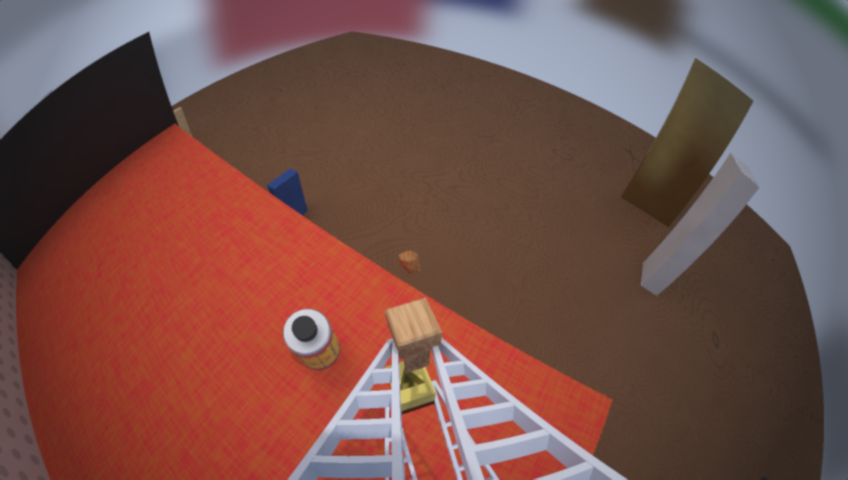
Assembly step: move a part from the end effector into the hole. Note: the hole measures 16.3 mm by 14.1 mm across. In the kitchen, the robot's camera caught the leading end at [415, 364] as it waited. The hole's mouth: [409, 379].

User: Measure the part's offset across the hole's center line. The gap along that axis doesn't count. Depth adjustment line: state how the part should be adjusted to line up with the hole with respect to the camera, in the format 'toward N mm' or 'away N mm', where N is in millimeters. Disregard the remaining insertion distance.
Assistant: toward 2.2 mm
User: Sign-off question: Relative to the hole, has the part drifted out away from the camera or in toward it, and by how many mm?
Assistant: Out away from the camera, 2.2 mm
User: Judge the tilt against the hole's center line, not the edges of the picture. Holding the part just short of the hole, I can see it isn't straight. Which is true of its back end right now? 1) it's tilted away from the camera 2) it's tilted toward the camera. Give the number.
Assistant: 2
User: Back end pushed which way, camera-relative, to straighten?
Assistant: Away from the camera.
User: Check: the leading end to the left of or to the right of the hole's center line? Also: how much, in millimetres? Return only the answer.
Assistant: 3.4 mm right
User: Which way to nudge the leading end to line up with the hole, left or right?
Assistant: Left
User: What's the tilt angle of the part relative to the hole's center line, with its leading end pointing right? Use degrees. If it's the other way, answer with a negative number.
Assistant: +1
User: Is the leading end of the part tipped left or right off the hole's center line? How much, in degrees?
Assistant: 1° right
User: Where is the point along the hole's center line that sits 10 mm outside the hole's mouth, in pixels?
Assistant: [409, 373]
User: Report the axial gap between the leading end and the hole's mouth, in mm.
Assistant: 18.1
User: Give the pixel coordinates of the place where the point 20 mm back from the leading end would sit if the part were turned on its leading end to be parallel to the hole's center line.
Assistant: [414, 347]
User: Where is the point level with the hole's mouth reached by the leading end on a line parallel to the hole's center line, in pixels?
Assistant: [415, 376]
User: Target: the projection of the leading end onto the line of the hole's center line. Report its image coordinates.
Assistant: [408, 368]
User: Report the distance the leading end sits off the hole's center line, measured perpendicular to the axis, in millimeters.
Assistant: 4.0
